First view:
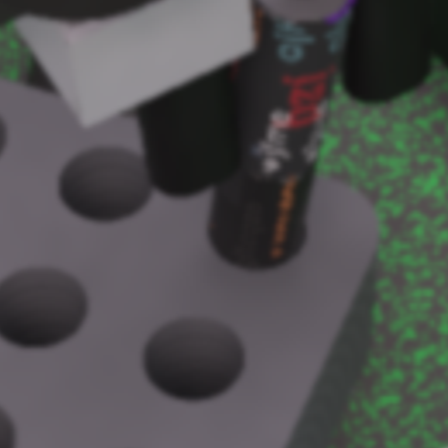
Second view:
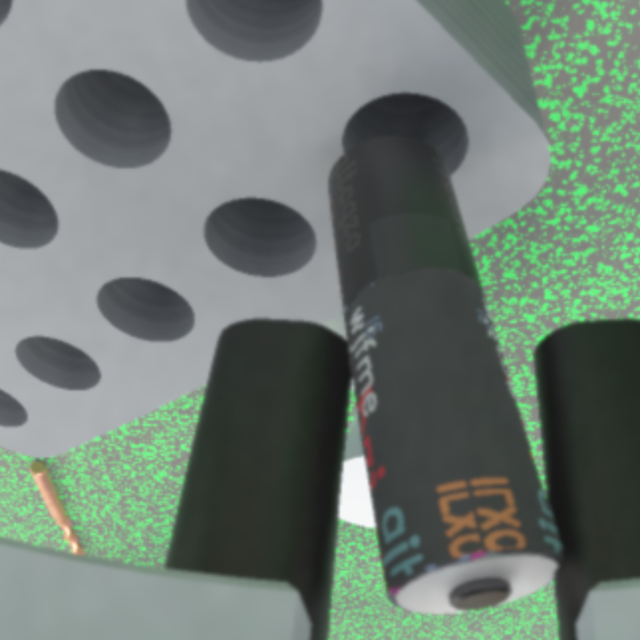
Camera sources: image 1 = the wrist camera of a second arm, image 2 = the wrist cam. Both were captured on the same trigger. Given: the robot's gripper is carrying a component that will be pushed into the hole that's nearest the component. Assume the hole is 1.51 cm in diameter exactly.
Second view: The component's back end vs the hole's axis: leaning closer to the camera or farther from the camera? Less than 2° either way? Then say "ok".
ok
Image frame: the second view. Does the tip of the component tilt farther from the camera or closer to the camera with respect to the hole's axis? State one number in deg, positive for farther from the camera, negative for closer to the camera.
-1.5
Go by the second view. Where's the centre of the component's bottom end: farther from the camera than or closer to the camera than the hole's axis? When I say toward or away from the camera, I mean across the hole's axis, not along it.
farther
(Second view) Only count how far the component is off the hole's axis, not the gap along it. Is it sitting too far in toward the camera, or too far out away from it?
Too far out away from it
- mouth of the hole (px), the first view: (257, 230)
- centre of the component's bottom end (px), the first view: (253, 234)
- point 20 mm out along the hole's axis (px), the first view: (256, 144)
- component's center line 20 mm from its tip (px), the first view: (270, 143)
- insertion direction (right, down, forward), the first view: [0.01, 0.50, 0.87]
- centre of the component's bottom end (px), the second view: (388, 180)
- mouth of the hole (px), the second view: (405, 143)
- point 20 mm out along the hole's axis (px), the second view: (408, 266)
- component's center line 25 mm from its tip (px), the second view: (423, 350)
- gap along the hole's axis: 3.4 mm
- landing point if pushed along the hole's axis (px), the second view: (388, 161)
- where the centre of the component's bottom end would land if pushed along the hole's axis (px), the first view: (253, 248)
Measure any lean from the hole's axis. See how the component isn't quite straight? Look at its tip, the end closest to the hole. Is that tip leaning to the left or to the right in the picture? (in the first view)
Left
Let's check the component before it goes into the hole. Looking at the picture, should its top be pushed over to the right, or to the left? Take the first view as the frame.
Left
